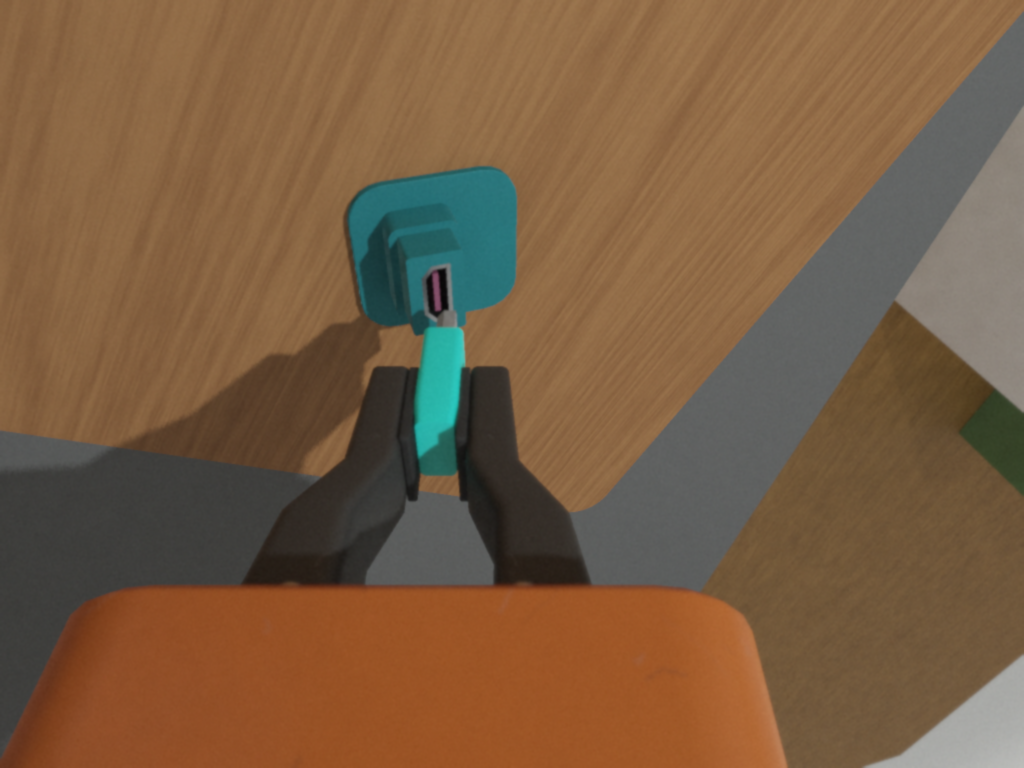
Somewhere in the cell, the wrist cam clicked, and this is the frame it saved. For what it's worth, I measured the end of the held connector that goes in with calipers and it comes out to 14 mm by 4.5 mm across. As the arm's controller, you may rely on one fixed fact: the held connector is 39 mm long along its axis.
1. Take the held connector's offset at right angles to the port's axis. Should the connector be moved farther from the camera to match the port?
No
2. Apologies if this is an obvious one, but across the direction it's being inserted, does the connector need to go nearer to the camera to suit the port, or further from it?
nearer
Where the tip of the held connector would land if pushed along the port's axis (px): (438, 311)
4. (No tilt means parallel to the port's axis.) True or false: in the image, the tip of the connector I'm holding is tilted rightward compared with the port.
True
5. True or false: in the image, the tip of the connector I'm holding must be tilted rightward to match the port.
False
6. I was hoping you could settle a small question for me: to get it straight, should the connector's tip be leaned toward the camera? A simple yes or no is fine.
Yes
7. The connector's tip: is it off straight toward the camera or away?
Away, by 7°.
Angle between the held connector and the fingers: 0°
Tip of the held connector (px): (448, 333)
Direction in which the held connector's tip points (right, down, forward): [0.00, -0.67, 0.74]
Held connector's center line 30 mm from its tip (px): (439, 420)
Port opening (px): (437, 294)
